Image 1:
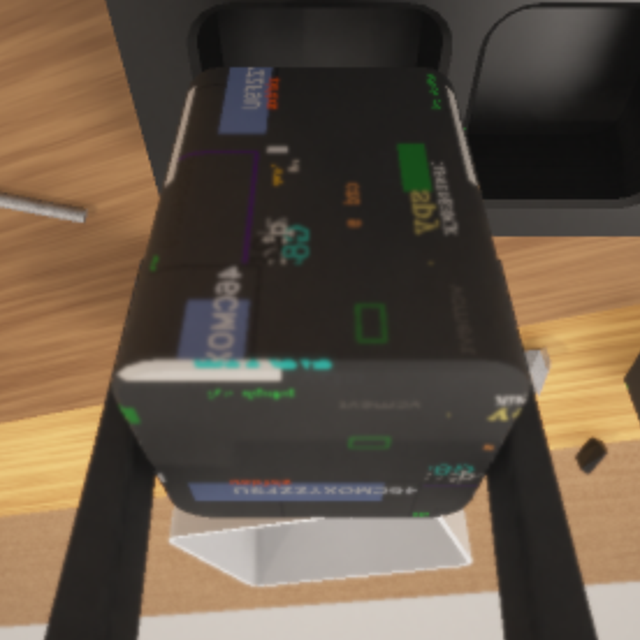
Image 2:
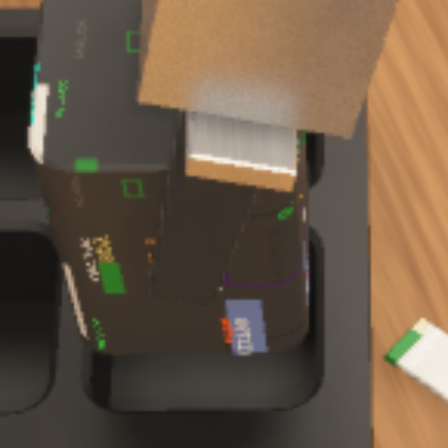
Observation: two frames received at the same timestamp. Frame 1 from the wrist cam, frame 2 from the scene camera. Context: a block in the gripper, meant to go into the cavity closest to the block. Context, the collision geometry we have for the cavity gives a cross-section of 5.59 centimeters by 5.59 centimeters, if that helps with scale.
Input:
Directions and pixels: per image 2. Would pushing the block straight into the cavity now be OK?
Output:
Yes. It's lined up and straight, so slide it straight in.

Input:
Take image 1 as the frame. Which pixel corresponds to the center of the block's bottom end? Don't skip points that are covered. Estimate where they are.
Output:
(320, 173)

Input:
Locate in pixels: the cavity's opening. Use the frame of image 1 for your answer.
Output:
(320, 121)

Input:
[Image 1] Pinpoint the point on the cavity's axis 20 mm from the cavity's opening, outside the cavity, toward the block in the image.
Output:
(320, 173)

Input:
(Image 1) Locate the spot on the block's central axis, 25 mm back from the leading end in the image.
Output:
(320, 254)

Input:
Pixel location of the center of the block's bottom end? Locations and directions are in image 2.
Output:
(196, 262)

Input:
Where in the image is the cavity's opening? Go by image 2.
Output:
(205, 312)

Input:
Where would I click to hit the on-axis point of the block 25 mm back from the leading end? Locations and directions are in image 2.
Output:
(185, 196)

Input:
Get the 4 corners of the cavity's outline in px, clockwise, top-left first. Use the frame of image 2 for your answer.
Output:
(98, 224), (316, 222), (316, 403), (86, 406)

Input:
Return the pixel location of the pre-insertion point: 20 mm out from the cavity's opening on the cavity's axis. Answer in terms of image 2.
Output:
(197, 263)

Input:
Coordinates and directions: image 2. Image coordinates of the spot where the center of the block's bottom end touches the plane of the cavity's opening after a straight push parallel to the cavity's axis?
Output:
(204, 311)

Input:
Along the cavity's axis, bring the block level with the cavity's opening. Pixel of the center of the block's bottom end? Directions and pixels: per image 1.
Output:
(320, 121)
